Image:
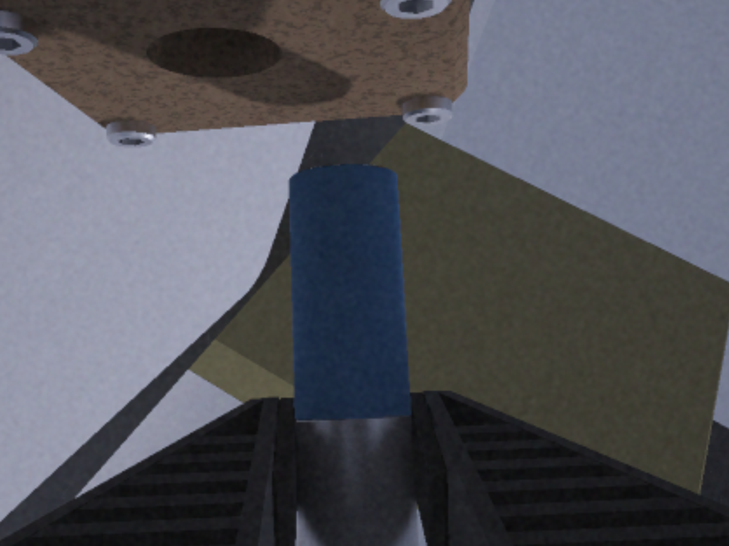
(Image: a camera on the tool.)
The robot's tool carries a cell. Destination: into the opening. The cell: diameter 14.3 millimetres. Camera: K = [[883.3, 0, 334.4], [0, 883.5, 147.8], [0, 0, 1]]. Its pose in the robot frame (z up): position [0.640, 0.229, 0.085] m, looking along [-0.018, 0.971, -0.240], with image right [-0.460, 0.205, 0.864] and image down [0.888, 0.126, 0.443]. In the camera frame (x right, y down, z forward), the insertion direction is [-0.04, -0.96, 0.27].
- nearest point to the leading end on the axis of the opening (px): [215, 136]
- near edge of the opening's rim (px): [208, 27]
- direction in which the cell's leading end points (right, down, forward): [-0.04, -0.96, 0.27]
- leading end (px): [342, 176]
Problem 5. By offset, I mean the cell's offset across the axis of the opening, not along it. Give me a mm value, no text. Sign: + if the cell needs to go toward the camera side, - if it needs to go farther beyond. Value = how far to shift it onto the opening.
20
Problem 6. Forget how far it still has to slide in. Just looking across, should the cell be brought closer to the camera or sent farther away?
closer
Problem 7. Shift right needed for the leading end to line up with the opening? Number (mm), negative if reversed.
-15
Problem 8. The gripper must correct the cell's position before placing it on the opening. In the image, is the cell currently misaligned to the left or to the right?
To the right
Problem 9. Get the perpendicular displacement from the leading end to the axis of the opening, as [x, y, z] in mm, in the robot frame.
[2.5, -22.7, -9.7]
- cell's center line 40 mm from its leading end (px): [356, 500]
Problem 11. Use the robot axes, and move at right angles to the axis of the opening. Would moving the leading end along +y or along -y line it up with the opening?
-y
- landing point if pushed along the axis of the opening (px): [339, 106]
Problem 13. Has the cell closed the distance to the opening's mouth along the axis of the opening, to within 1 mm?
no
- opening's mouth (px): [214, 54]
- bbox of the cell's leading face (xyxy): [288, 162, 396, 188]
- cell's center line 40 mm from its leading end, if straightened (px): [356, 500]
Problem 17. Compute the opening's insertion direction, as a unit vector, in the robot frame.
[-0.84, 0.13, -0.52]
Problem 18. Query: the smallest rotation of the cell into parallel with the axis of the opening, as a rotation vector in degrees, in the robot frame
[0, 0, 0]
